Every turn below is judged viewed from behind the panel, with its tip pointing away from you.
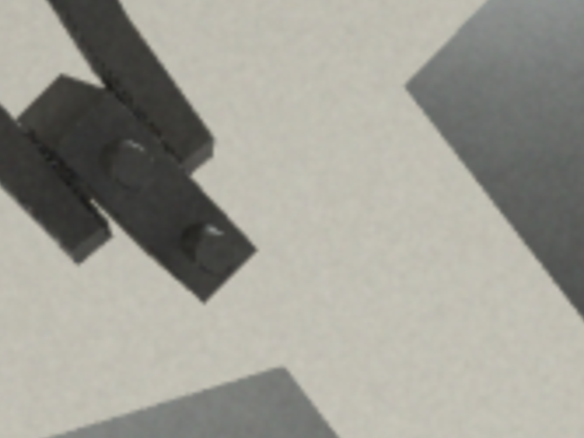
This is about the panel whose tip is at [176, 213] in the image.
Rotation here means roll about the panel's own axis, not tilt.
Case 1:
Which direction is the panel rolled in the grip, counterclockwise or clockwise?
Clockwise
